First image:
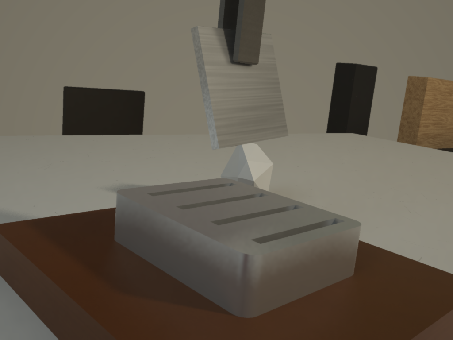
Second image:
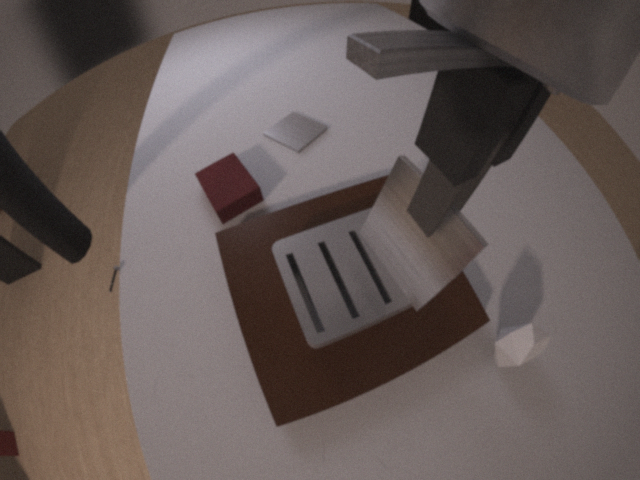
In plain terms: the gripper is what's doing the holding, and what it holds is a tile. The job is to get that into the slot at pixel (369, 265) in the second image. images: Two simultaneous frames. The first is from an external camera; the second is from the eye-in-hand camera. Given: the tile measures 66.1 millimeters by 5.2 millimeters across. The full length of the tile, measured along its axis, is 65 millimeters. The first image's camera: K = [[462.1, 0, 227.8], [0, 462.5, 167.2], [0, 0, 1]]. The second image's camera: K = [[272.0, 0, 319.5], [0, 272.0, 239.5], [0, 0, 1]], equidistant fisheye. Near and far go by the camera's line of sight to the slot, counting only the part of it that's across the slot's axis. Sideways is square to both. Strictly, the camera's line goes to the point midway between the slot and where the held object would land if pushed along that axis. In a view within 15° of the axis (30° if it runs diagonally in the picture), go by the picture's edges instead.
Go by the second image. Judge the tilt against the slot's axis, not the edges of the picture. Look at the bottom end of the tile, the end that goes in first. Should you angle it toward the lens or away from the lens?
away

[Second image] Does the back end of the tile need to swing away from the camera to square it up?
No

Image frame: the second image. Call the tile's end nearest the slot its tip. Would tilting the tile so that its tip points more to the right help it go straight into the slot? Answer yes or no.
yes

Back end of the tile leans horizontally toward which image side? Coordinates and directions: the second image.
Right

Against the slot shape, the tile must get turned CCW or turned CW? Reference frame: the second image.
CW

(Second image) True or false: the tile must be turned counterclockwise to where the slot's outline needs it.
False

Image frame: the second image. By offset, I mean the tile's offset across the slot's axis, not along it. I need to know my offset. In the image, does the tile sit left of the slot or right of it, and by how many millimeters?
Right of it, 14.1 mm

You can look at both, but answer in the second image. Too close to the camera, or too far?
Too close.

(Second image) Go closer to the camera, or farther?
Farther.

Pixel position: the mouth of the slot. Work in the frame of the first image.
x=226, y=200

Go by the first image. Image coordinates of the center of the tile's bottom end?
x=253, y=142

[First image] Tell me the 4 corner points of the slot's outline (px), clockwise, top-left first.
x=175, y=206, x=261, y=193, x=268, y=195, x=182, y=209

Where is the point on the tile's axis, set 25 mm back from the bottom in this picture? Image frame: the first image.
x=246, y=100

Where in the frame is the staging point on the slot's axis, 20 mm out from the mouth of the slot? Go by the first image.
x=229, y=166

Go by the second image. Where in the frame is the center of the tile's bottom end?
x=389, y=268

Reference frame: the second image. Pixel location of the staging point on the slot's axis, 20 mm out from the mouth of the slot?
x=374, y=254

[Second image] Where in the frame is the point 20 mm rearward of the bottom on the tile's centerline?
x=403, y=250

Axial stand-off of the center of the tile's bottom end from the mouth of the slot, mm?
32.8 mm

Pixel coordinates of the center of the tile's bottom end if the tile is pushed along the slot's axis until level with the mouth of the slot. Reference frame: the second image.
x=380, y=285

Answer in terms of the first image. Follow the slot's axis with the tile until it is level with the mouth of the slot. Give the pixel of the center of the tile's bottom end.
x=247, y=196

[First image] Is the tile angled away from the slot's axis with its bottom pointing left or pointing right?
Right

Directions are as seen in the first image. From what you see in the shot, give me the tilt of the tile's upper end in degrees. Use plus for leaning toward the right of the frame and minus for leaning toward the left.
-15.9°

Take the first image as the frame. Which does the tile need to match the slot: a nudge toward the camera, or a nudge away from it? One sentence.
It needs a nudge toward the camera.

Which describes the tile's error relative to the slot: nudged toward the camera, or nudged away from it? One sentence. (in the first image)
It's nudged away from the camera.
